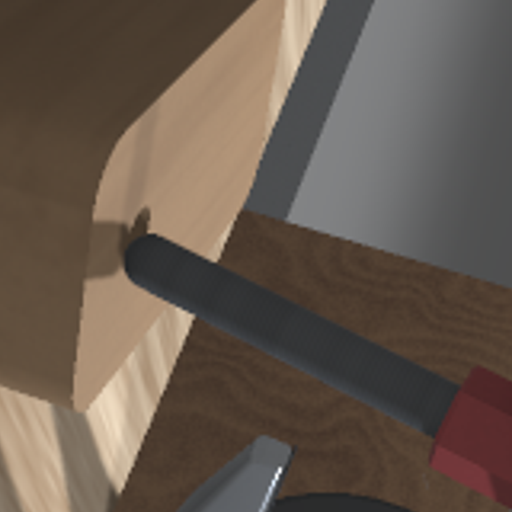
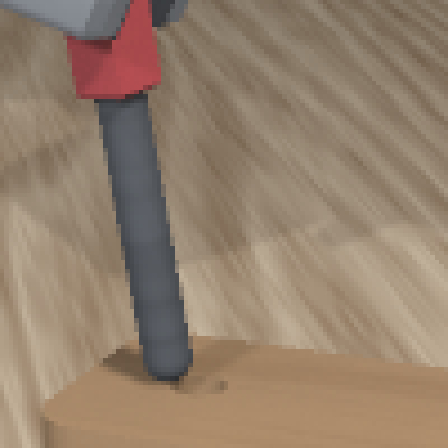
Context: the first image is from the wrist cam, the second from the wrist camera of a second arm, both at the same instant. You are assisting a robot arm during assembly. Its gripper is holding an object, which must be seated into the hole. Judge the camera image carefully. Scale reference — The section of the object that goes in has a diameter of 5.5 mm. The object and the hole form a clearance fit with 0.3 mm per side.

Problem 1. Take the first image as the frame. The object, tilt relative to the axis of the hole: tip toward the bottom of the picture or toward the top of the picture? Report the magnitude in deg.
up, 9°
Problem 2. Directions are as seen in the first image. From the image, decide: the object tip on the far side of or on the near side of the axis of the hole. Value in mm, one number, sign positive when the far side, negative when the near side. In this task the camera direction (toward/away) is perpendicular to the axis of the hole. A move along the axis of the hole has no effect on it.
-3.1
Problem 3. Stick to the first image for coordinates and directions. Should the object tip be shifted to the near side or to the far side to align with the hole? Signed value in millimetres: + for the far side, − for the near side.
3.1
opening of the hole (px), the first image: [138, 234]
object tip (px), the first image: [127, 250]
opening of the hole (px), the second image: [200, 385]
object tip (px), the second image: [171, 379]
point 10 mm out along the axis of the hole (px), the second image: [198, 300]
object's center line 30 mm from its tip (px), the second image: [126, 129]
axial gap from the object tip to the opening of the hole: 0.2 mm
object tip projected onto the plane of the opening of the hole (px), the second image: [171, 381]
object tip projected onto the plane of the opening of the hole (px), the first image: [125, 249]
